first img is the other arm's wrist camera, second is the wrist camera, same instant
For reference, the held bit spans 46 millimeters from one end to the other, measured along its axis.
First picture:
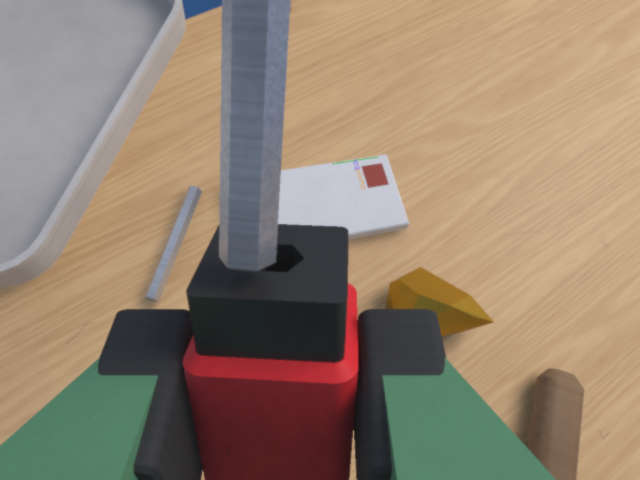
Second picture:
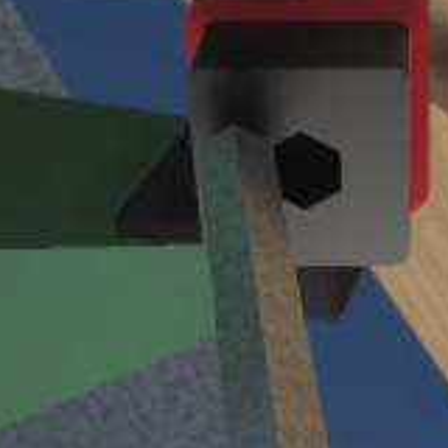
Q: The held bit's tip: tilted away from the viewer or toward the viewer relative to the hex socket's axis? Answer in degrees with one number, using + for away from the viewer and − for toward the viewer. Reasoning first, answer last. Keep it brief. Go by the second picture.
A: If it were straight, the held bit would be seen about 30° from end-on
It's seen about 32° from end-on
Its back end leans 32 - 30 = 2° away from the viewer, so its tip points toward the viewer
Answer: -2

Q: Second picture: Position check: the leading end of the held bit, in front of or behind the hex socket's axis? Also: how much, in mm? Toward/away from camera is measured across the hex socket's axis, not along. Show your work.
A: The second picture: tip at [235, 158], hex socket at [302, 171]
The first picture: tip at [247, 262], hex socket at [275, 257]
Let g be the gap along the axis, d the offset away from the second picture's camera, and s the offset to the right in the second picture
s ≈ -4.6 mm
In the second picture it looks -0.2 mm out along the axis: 0.5 g + 0.86 d + 0.04 s = -0.2
In the first picture it looks -0.4 mm out along the axis: 0.84 g - 0.21 d + 0.5 s = -0.4
Solving: g = 2.0 mm, d = -1.2 mm
Answer: 1.2 mm in front

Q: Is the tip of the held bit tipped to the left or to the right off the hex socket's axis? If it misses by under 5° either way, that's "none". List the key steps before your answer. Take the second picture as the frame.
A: Tip at [235, 158]
20 mm back along its center line: [262, 346]
If it were straight, that would be at [192, 333]
The difference has a component of 70.9 px to the right
At about 18.01 px/mm, that's 70.9 / 18.01 = 3.9 mm
Its back end leans asin(3.9 / 20) = 11° that way, so its tip points to the left
Answer: left
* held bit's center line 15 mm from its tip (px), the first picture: [252, 107]
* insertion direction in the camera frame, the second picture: [0.00, -0.55, 0.84]
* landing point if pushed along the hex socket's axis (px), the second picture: [239, 144]
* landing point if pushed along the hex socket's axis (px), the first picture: [248, 278]

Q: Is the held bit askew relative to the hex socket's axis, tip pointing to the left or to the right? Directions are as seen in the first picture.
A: left

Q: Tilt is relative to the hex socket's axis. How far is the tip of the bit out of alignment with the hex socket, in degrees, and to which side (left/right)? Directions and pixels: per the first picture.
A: 5 degrees, left
